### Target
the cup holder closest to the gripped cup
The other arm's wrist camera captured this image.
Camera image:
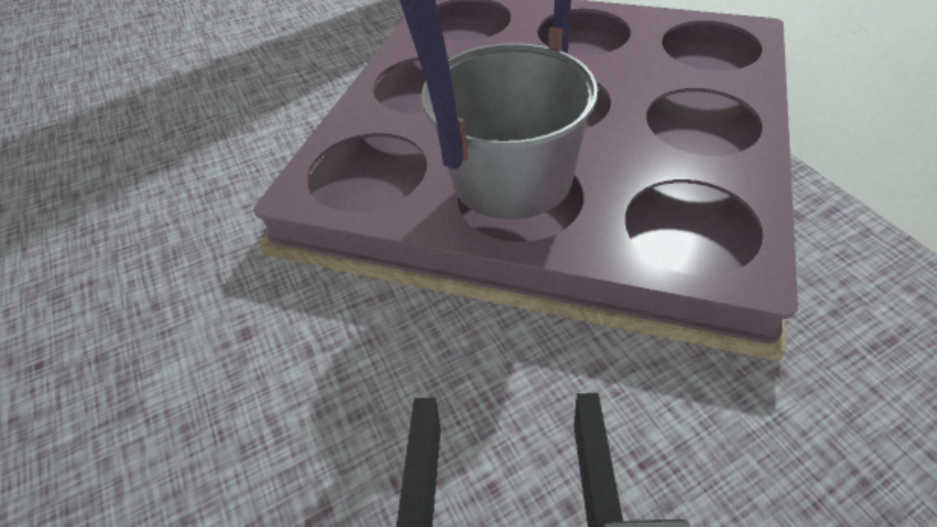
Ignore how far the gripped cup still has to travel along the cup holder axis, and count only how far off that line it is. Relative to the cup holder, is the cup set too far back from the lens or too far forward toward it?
Too far forward toward the lens, 1.6 mm.
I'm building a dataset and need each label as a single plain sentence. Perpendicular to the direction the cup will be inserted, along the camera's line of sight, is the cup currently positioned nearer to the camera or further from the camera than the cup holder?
It is positioned nearer to the camera.
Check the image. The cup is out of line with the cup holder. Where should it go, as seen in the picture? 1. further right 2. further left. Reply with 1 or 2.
1
